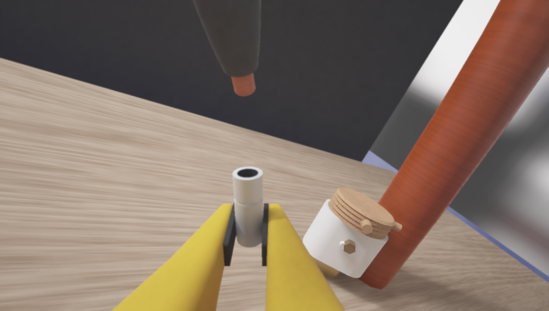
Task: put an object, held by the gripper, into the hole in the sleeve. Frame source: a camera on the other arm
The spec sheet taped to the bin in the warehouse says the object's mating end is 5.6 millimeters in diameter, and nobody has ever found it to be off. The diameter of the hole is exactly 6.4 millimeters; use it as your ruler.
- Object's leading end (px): (245, 89)
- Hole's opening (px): (247, 172)
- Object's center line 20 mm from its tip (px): (230, 13)
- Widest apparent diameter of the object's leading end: 21 px
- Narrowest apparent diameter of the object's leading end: 13 px
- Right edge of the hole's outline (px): (258, 172)
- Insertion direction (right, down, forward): [0.00, 0.92, 0.40]
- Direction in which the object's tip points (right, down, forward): [0.08, 0.63, 0.77]
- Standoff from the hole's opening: 25.0 mm
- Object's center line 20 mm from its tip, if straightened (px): (241, 5)
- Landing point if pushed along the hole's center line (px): (248, 173)
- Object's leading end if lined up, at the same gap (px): (244, 89)
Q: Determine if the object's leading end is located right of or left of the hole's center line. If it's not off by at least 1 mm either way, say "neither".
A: neither
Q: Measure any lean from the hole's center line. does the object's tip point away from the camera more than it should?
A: yes
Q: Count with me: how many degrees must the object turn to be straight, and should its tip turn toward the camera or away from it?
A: 27 degrees, toward the camera.
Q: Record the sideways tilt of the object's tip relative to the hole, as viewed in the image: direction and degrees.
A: Right, 7°
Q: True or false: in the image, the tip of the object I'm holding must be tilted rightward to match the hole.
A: False
